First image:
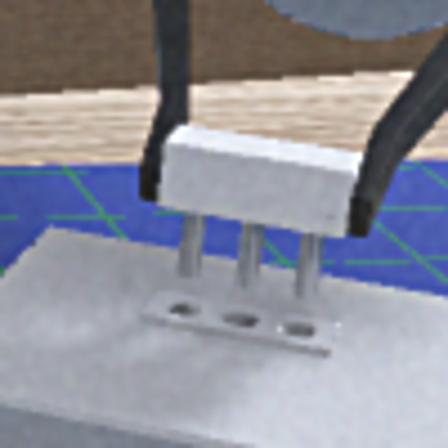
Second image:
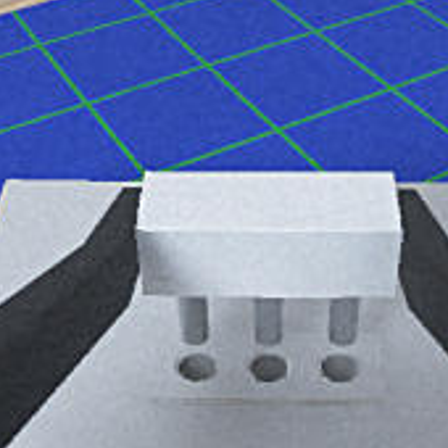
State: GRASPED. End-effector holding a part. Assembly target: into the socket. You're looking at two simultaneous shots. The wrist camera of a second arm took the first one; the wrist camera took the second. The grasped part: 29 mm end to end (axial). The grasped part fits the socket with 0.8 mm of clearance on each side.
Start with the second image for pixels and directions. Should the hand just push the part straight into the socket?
Yes. It's lined up and straight, so guide it straight in.
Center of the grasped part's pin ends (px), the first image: (245, 284)
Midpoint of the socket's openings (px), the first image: (241, 318)
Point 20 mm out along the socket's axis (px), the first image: (253, 226)
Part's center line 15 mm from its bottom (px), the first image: (255, 214)
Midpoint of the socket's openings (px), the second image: (268, 365)
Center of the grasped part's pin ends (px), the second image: (268, 335)
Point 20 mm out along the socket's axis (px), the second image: (269, 281)
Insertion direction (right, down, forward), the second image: [0.00, 0.83, 0.55]
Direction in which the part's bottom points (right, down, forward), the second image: [0.00, 0.84, 0.55]
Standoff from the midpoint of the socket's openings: 7.5 mm
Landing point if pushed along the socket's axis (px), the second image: (268, 365)
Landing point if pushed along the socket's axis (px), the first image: (241, 318)
